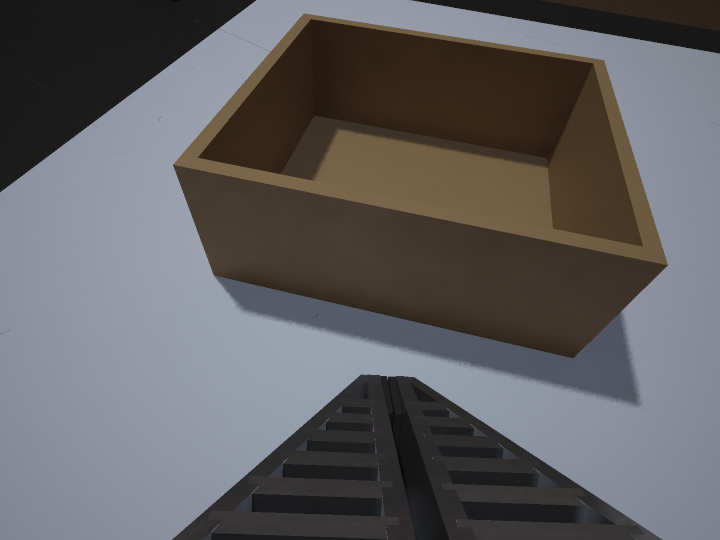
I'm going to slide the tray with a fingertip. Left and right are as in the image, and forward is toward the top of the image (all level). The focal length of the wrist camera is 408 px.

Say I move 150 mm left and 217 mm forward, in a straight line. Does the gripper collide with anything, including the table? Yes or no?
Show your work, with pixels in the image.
Path of the gripper's tip: (385, 408) to (97, 8)
Height above the table: 8 mm to 8 mm
After 36 mm, a finger hits the tray at (329, 272).
Answer: Yes

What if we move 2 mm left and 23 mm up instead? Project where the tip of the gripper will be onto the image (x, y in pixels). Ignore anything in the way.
(385, 364)

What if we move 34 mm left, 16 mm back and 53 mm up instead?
(109, 368)

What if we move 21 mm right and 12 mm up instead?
(490, 390)
